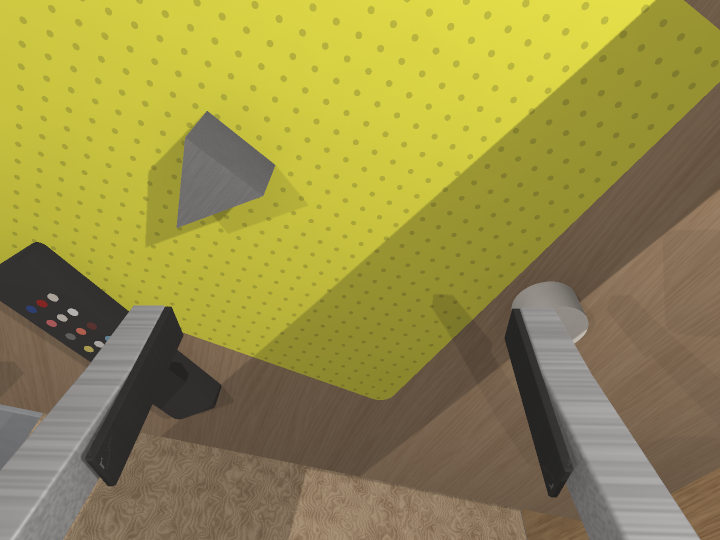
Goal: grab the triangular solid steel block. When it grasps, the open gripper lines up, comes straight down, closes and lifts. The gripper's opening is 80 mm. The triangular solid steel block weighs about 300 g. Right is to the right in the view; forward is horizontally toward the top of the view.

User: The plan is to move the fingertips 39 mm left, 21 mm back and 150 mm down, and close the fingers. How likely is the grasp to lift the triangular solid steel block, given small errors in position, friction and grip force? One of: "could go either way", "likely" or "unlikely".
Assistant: unlikely

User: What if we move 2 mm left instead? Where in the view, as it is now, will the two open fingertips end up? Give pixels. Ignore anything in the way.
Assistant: (168, 320) and (497, 322)

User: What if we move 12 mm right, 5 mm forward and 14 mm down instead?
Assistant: (236, 269) and (545, 269)

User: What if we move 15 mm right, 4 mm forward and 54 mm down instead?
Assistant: (276, 194) and (520, 192)

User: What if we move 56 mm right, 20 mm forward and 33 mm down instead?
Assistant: (407, 186) and (711, 184)
